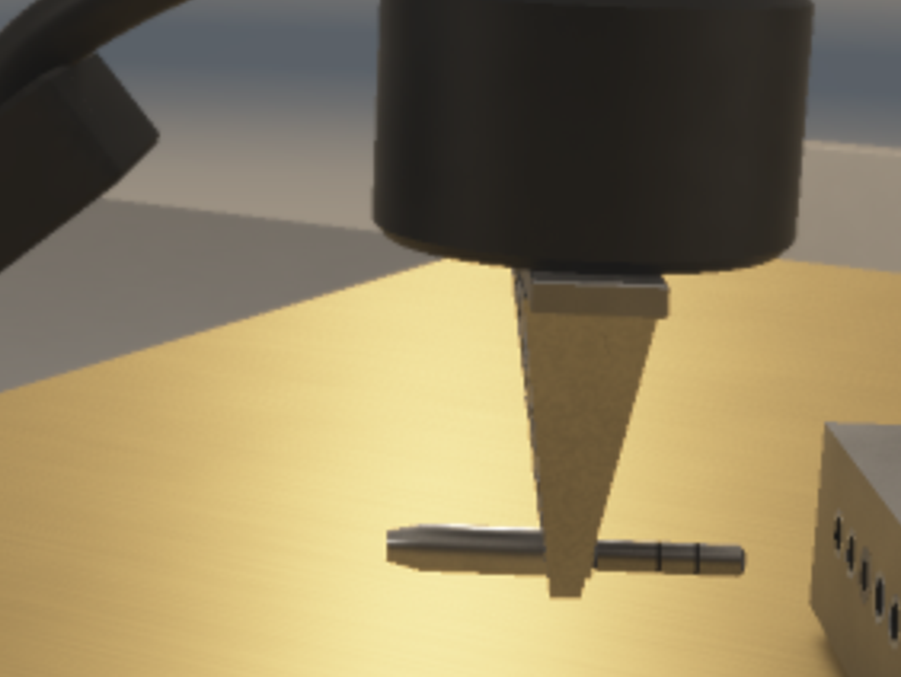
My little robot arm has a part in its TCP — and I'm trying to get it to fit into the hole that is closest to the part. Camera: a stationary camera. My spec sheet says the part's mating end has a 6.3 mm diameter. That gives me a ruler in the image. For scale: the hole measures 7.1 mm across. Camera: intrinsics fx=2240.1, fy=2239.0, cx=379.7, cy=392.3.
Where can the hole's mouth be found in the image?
(851, 553)

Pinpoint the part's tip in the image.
(743, 561)

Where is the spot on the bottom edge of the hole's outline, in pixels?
(850, 572)

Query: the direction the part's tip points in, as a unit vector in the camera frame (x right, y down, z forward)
[1.00, 0.04, -0.01]

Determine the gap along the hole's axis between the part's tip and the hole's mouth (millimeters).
20.8

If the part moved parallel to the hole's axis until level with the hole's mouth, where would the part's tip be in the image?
(849, 565)

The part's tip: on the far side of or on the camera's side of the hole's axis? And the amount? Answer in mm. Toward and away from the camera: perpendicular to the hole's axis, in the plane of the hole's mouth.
Hard to tell from this view: probably between 9.0 mm to the camera's side and 4.0 mm to the far side. I'd look again from closer, or from another side.

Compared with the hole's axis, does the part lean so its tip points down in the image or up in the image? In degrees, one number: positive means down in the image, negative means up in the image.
0.2

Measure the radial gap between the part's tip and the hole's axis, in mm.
2.8
